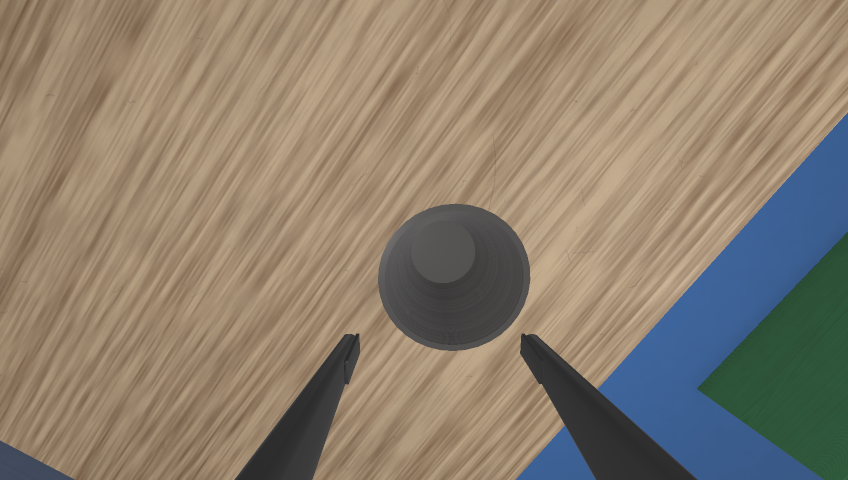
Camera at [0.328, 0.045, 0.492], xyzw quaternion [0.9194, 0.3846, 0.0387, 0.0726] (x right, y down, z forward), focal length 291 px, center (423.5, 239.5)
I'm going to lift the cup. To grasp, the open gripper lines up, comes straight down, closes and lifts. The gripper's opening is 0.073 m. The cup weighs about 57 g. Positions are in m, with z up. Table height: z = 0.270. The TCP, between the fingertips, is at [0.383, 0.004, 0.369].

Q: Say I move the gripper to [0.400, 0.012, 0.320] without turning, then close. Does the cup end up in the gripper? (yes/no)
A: no

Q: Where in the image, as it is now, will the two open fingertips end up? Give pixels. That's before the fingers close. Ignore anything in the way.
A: [404, 312] and [521, 312]

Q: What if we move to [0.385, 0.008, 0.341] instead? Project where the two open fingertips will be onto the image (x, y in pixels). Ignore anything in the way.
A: [377, 314] and [510, 314]

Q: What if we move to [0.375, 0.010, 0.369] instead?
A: [355, 321] and [518, 321]

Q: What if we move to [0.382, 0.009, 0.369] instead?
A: [365, 335] and [526, 335]

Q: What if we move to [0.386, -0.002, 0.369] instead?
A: [356, 355] and [515, 355]

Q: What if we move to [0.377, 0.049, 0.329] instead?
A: [420, 247] and [547, 248]

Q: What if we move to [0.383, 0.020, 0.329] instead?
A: [392, 290] and [517, 290]
